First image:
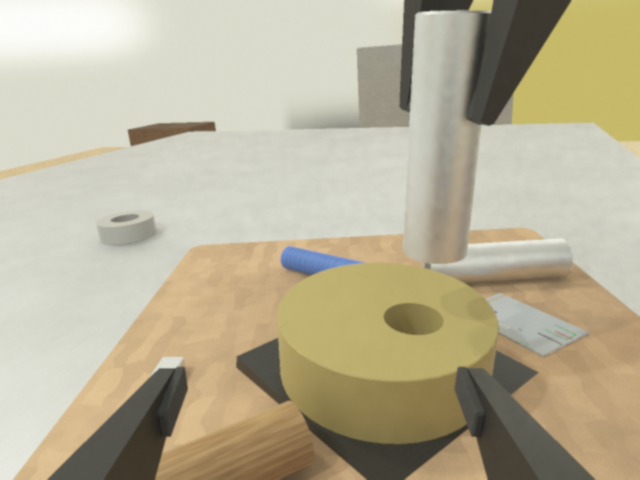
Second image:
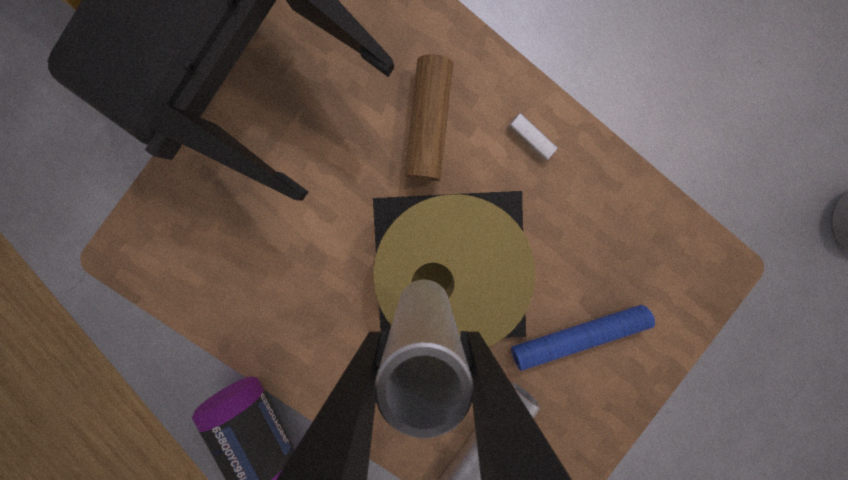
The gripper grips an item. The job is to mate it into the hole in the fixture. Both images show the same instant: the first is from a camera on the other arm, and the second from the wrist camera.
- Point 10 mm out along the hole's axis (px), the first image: (414, 297)
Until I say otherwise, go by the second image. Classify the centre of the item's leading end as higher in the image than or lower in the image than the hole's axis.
Lower
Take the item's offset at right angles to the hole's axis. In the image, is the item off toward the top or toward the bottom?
Bottom
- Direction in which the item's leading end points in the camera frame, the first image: [0.02, 0.92, 0.40]
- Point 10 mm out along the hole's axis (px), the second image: (433, 287)
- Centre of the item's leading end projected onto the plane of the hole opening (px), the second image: (424, 290)
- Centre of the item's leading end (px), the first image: (434, 250)
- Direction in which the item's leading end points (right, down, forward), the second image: [0.00, -0.07, 1.00]
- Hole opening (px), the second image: (432, 284)
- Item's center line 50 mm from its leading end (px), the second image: (424, 340)
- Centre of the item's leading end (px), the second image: (424, 304)
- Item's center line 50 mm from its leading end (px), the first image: (445, 122)
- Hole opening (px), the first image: (413, 318)
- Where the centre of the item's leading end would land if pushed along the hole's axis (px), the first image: (428, 320)
